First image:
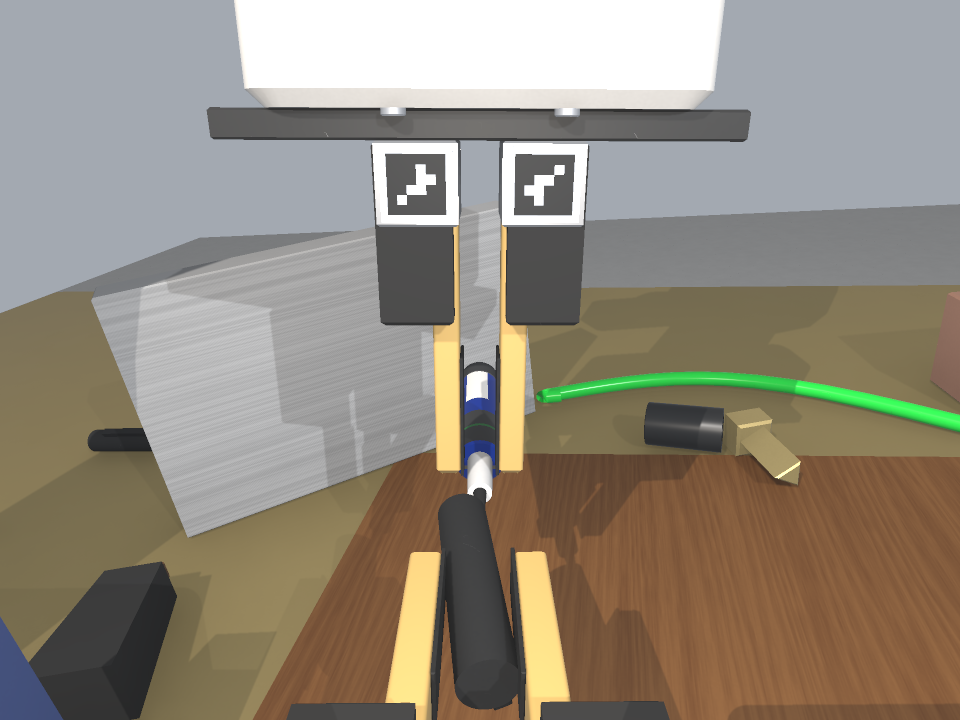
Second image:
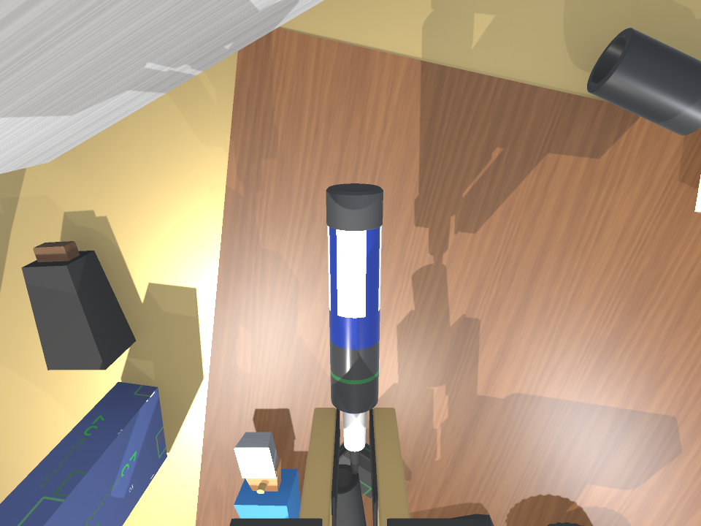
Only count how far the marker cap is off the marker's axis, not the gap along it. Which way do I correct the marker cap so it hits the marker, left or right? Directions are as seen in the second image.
right
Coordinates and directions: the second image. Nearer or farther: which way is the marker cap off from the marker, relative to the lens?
Nearer
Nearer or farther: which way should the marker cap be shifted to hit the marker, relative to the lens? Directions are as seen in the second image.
Farther
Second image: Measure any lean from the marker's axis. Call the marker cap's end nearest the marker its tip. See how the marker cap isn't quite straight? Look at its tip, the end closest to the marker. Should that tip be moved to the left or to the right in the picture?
Right
